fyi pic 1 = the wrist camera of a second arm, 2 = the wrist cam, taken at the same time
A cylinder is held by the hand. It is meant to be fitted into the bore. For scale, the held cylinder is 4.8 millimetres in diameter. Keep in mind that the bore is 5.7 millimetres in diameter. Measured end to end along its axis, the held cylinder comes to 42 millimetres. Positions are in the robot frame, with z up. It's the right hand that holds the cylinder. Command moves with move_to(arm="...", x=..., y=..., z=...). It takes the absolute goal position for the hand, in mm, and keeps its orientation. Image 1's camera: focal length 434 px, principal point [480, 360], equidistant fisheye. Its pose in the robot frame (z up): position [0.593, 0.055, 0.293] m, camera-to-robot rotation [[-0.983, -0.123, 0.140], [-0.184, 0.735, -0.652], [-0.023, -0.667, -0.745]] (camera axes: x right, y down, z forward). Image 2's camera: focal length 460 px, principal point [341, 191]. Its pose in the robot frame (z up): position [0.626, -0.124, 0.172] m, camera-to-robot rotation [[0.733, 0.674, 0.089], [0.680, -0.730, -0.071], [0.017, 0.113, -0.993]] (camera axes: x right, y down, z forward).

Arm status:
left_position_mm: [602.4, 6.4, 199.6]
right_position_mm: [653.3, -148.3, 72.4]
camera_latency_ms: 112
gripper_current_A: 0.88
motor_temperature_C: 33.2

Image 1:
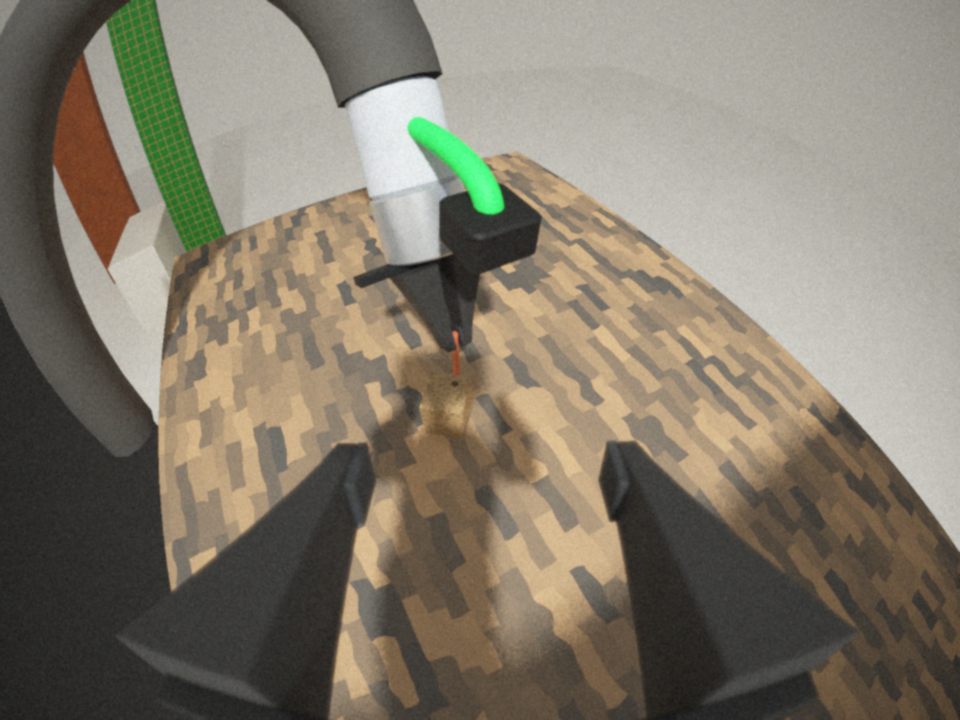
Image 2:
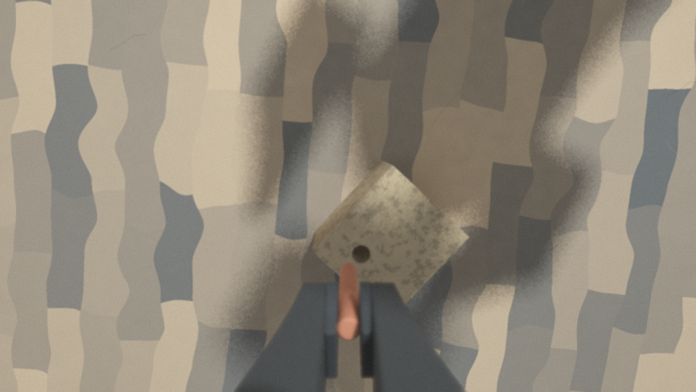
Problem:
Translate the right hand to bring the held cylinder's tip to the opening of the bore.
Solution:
move_to(arm="right", x=654.2, y=-143.2, z=65.8)
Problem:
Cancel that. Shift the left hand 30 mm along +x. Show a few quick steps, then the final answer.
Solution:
Now at [602.4, 6.4, 199.6]
Move by [30.0, 0.0, 0.0]
x: 602.4 + 30.0 = 632.4
y: 6.4 + 0.0 = 6.4
z: 199.6 + 0.0 = 199.6
Answer: move_to(arm="left", x=632.4, y=6.4, z=199.6)
